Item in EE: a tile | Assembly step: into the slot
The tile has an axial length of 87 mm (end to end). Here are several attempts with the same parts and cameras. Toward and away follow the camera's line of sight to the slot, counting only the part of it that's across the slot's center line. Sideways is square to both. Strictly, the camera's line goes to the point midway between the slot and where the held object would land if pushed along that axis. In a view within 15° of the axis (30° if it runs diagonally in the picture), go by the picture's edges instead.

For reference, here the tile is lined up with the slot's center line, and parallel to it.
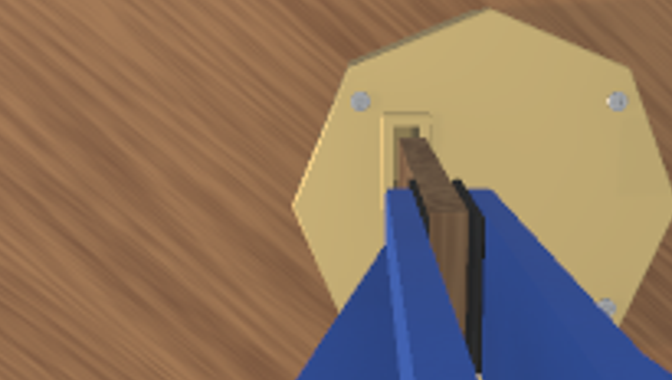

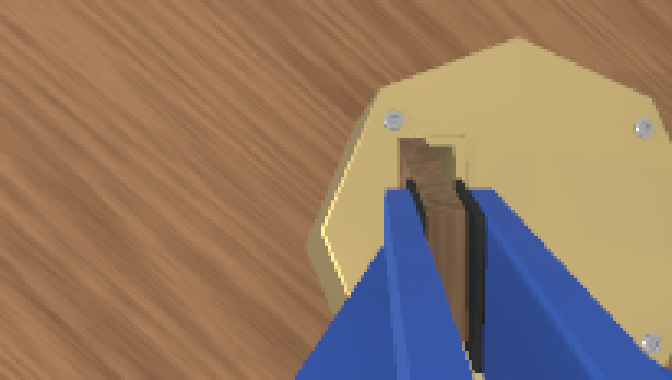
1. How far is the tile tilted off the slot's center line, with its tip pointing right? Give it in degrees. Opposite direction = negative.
+8.4

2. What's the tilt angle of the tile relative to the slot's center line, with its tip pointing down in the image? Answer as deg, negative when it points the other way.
-18.6

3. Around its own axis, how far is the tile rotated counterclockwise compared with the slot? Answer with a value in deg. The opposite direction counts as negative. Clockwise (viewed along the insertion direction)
+3.1

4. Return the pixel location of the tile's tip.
(411, 178)

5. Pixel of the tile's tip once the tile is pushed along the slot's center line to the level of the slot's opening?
(403, 184)

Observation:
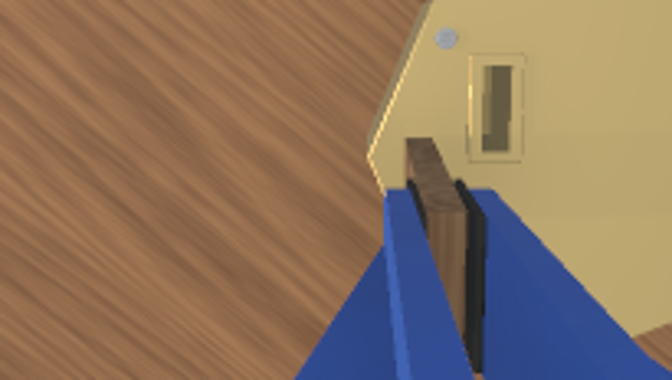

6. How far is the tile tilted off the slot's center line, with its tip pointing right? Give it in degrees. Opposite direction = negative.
+0.9

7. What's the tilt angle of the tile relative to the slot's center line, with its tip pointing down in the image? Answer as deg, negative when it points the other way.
0.0

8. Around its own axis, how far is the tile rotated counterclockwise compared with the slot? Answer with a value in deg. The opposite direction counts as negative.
0.0

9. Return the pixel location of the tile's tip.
(418, 178)

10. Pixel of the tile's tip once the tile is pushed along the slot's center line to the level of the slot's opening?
(417, 178)

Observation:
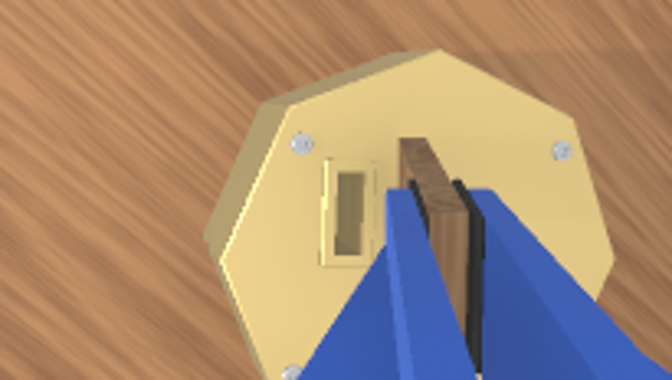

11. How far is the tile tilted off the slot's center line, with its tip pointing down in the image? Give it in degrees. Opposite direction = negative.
-9.0

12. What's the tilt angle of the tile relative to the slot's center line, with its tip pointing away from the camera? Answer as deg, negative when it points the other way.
+12.3

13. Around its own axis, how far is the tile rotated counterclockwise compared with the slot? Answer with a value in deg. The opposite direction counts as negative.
+3.0

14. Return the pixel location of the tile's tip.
(411, 178)

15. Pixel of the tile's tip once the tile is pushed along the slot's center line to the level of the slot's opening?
(408, 177)

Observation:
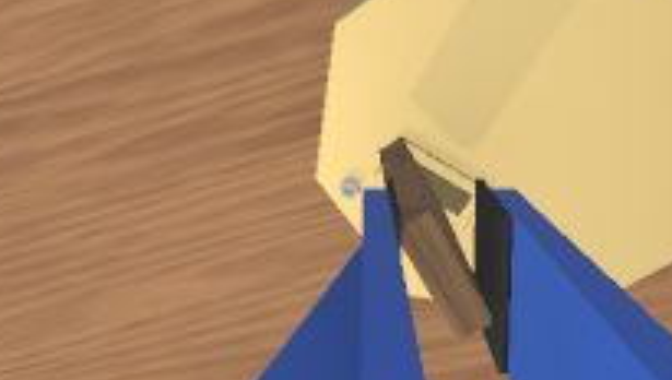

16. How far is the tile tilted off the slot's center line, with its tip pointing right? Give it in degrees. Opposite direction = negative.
-5.8

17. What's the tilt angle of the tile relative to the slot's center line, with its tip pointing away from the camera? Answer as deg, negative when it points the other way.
+14.3

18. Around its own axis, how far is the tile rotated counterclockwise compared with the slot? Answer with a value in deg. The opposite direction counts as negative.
-28.5

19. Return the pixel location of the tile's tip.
(411, 178)

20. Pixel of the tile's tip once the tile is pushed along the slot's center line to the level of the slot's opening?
(412, 171)

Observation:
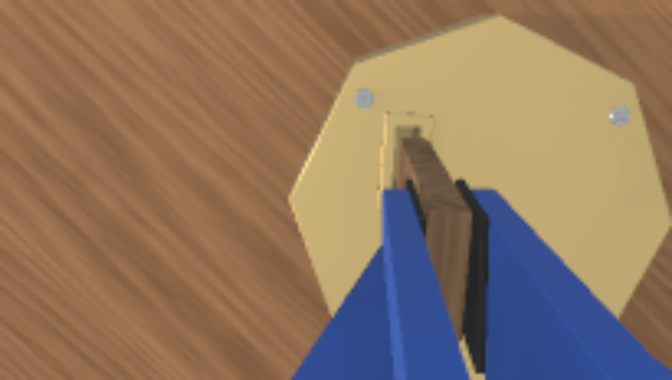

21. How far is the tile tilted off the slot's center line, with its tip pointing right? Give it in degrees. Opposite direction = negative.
-0.1

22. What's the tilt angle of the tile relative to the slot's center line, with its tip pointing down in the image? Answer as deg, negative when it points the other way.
0.0

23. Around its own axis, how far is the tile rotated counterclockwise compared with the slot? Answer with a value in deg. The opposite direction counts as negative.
0.0

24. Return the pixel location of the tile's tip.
(410, 178)

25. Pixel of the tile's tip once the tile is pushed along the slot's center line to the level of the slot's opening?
(405, 164)

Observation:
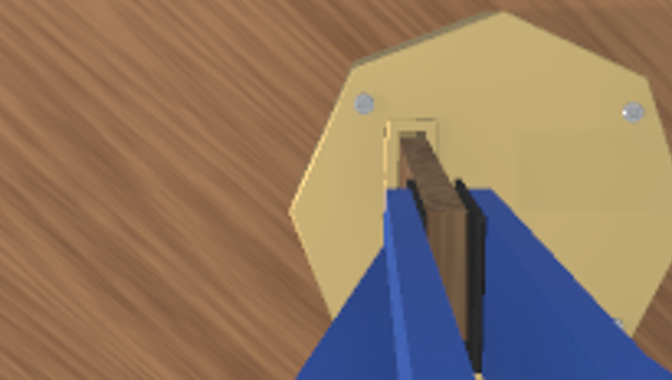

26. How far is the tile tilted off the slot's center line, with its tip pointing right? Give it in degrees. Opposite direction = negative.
+0.2

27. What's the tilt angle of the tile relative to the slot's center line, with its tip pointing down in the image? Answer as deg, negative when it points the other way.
+0.1

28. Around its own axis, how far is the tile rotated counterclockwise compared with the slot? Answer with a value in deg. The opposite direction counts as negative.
+2.7

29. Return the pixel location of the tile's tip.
(413, 178)

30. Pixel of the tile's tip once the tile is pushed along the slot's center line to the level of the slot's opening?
(410, 171)

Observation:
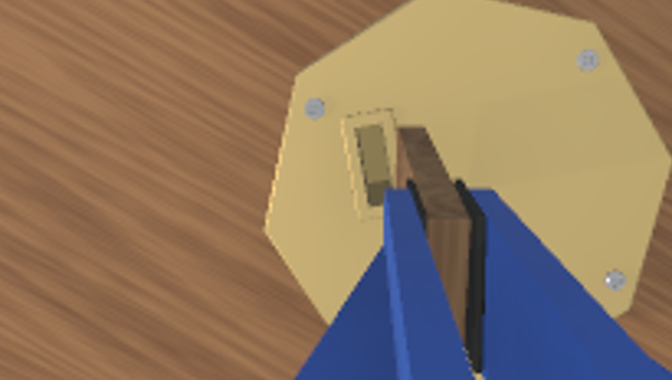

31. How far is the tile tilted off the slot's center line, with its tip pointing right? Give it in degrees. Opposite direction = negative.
-0.5

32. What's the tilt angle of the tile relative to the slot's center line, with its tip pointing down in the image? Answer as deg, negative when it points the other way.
-2.5

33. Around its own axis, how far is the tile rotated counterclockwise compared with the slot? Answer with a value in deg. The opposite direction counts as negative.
-11.5

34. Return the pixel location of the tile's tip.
(409, 167)

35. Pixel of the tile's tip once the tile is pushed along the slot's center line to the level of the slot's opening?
(407, 162)
